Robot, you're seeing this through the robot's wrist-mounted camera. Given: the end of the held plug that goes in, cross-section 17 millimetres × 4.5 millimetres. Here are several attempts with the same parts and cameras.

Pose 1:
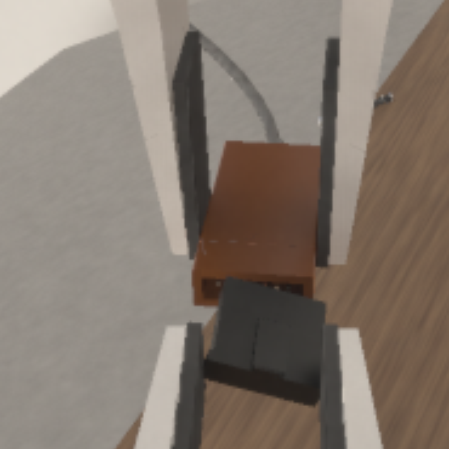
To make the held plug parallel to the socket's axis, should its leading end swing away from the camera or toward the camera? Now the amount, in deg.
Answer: away, 8°
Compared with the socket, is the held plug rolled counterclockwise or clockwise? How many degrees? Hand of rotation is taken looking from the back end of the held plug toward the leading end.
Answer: clockwise, 17°
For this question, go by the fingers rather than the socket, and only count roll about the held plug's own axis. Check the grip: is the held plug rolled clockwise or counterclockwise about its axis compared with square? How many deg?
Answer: clockwise, 16°
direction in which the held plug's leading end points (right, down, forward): [0.10, -0.69, 0.71]

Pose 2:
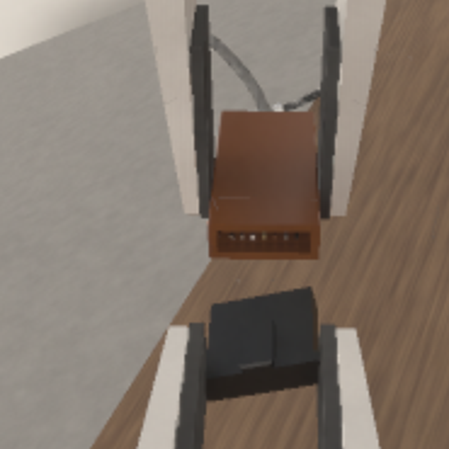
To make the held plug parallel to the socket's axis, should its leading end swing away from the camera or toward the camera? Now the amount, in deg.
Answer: 0°
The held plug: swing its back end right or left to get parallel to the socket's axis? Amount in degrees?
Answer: 0°
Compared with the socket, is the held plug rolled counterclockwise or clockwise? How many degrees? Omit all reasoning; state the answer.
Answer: counterclockwise, 14°
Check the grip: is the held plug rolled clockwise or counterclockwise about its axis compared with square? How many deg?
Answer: counterclockwise, 14°
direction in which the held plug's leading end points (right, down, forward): [0.02, -0.60, 0.80]

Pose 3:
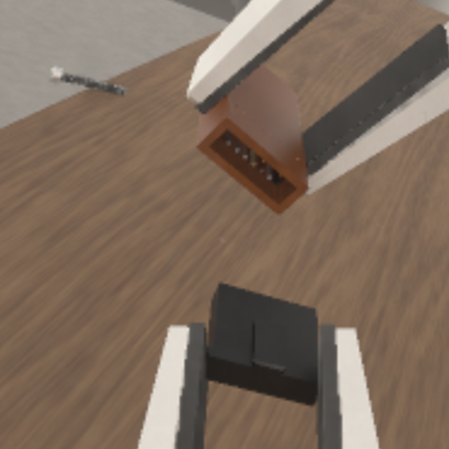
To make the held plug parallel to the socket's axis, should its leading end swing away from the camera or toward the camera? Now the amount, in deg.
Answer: away, 4°
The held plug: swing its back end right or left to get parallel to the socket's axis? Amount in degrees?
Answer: right, 2°
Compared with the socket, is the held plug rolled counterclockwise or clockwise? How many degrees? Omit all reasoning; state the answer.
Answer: counterclockwise, 25°
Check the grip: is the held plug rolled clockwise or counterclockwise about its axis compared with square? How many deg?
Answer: clockwise, 19°
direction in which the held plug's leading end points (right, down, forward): [0.02, -0.60, 0.80]

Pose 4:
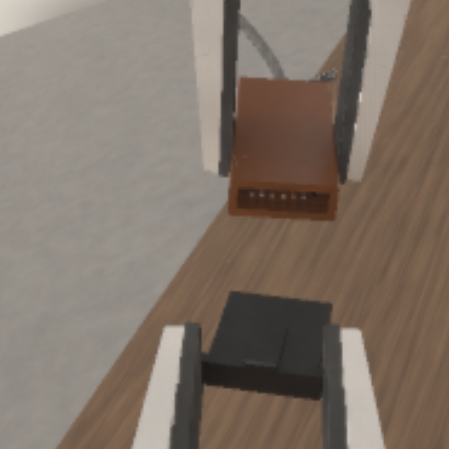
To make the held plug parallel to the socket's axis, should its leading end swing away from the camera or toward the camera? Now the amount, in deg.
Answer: toward, 1°
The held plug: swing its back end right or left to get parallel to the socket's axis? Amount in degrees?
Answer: right, 10°
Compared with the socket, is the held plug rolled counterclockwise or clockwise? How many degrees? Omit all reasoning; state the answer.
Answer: counterclockwise, 3°
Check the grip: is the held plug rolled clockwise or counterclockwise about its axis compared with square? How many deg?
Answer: 0°
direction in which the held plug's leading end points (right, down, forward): [0.19, -0.58, 0.80]

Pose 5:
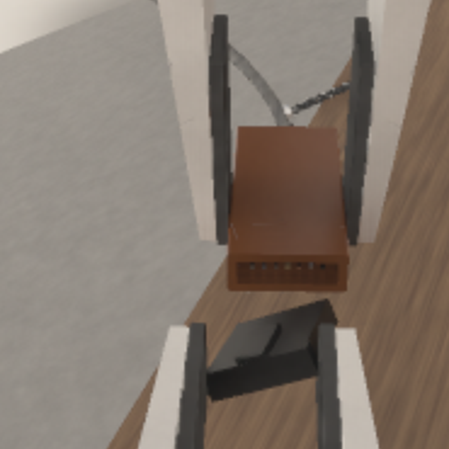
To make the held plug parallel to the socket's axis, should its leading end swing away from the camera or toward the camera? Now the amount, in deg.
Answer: toward, 14°
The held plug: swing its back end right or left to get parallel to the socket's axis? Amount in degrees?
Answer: right, 14°
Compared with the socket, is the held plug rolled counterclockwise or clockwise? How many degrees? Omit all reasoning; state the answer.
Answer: counterclockwise, 27°
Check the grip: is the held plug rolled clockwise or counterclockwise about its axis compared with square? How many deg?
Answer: counterclockwise, 25°
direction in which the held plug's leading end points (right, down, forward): [0.27, -0.38, 0.89]

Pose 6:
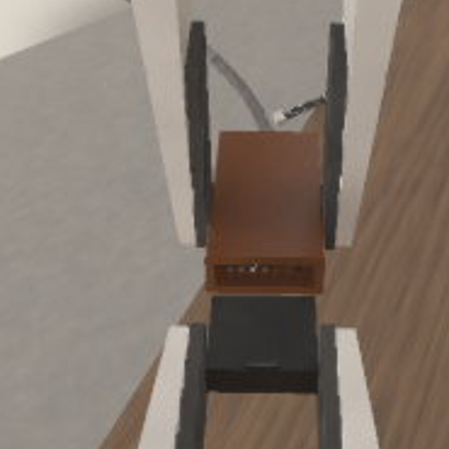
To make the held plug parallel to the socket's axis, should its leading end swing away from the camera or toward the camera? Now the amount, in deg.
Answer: 0°
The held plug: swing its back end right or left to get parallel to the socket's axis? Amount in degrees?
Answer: 0°
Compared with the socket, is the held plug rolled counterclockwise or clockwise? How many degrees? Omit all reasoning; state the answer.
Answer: 0°
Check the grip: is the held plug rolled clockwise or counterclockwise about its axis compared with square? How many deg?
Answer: 0°
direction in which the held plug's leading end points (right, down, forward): [0.02, -0.60, 0.80]
